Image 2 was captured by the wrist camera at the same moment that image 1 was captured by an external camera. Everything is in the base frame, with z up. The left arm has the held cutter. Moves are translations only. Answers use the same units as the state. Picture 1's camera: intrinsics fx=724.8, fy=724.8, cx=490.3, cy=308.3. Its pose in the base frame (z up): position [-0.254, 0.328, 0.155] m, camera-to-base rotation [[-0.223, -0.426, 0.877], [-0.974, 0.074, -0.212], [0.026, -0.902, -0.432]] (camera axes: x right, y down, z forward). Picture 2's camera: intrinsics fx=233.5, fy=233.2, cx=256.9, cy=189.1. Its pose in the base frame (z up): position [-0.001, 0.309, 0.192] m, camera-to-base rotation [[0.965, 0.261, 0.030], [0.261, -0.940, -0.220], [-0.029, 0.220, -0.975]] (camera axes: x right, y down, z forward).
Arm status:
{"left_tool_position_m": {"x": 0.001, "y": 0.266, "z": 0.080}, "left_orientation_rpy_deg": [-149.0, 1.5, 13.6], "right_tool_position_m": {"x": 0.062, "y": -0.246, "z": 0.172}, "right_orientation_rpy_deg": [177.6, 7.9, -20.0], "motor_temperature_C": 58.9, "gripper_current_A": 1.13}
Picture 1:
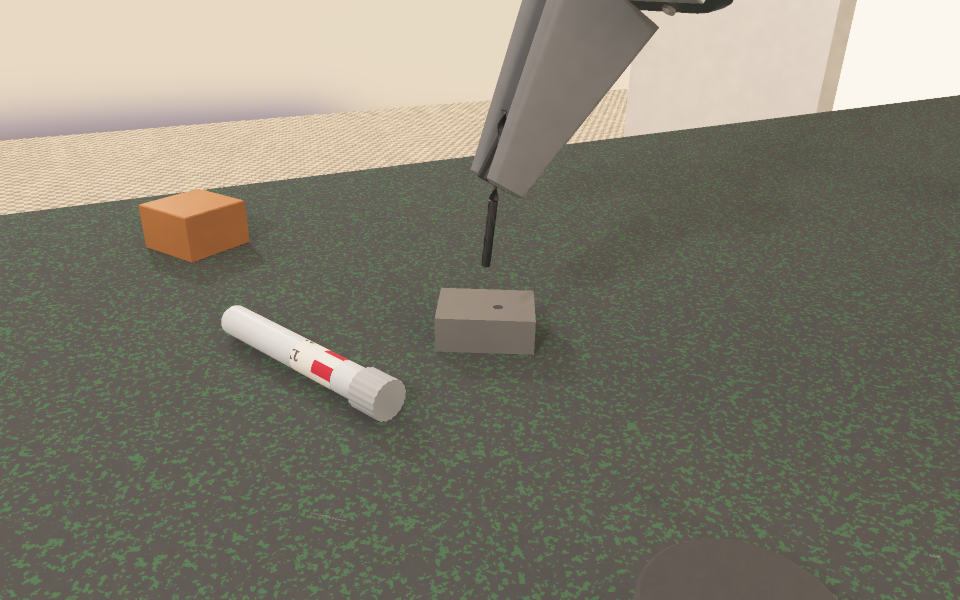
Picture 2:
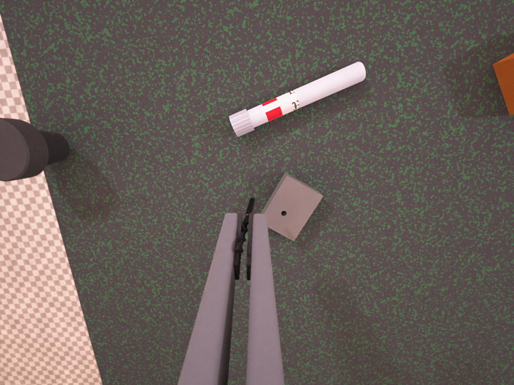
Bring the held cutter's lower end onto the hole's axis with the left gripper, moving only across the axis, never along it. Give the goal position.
{"x": 0.028, "y": 0.253, "z": 0.080}

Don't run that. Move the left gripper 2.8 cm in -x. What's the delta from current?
{"x": -0.028, "y": 0.000, "z": 0.000}
